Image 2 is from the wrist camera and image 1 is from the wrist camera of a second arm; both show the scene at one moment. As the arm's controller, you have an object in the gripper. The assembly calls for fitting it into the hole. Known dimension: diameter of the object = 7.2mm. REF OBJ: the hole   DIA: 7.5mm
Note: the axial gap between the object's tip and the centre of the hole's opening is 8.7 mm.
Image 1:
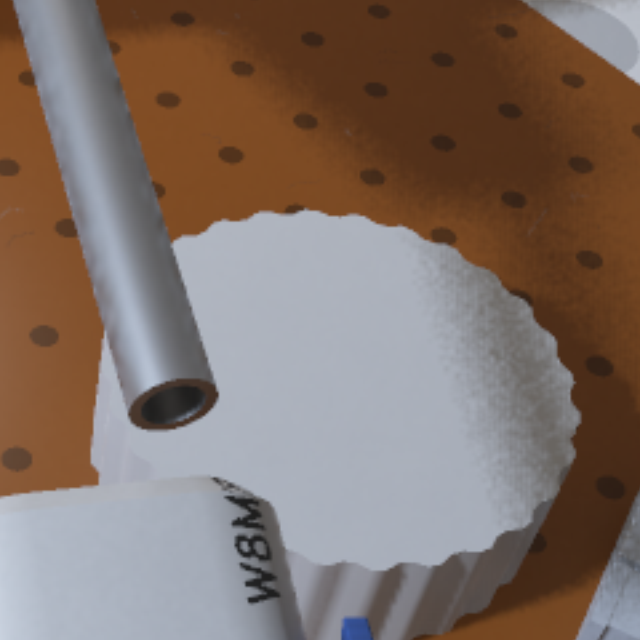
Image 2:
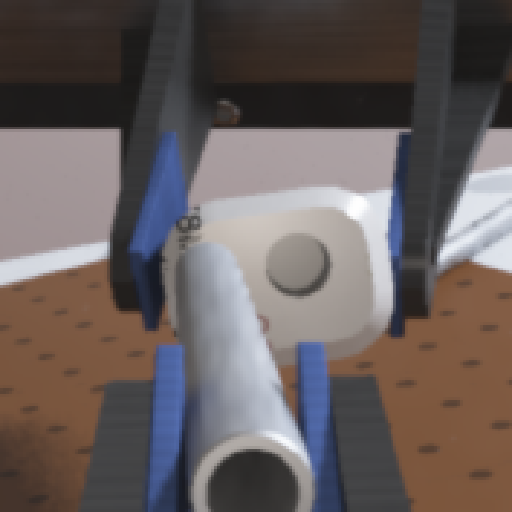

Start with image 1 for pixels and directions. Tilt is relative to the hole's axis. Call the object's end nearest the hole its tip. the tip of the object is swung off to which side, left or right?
right
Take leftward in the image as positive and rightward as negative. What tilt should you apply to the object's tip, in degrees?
3.5°
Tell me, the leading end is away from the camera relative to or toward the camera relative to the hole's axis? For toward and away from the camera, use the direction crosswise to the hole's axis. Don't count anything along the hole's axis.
Away
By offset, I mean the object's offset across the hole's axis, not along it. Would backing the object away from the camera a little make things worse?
Yes
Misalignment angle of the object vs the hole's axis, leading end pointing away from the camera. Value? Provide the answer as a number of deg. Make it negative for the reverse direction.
-4.9
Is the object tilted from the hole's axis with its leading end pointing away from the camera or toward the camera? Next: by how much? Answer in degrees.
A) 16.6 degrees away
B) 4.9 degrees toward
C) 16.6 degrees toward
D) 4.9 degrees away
B
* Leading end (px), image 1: (173, 405)
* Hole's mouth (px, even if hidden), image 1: (60, 525)
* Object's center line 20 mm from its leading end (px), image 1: (115, 207)
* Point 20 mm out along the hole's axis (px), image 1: (20, 296)
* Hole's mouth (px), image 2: (298, 265)
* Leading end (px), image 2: (207, 274)
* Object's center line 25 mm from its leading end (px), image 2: (214, 310)
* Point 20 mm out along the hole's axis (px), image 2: (303, 273)
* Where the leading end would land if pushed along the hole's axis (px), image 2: (209, 270)
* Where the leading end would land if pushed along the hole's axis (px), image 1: (195, 506)
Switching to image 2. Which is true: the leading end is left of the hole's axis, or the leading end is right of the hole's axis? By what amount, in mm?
Left, 10.2 mm
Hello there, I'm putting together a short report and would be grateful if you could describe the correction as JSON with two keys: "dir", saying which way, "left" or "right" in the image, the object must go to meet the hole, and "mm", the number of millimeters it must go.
{"dir": "right", "mm": 10.2}
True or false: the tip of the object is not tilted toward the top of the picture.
False
